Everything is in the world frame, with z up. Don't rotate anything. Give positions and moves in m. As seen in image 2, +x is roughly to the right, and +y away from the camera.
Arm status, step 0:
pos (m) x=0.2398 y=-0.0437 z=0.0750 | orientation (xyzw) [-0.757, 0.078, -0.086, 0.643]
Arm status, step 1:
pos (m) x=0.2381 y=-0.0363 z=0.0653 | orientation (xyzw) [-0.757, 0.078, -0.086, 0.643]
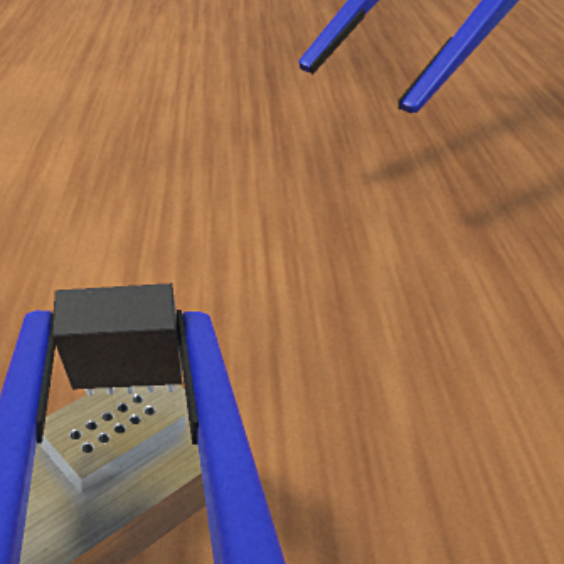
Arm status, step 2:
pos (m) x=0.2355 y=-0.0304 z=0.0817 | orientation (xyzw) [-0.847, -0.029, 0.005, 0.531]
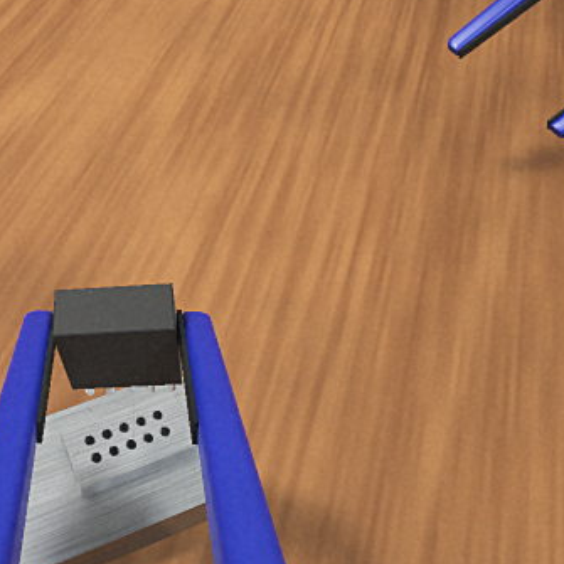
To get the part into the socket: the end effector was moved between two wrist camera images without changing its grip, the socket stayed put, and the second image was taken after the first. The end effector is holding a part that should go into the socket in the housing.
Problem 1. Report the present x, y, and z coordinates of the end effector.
x=0.2355 y=-0.0304 z=0.0817
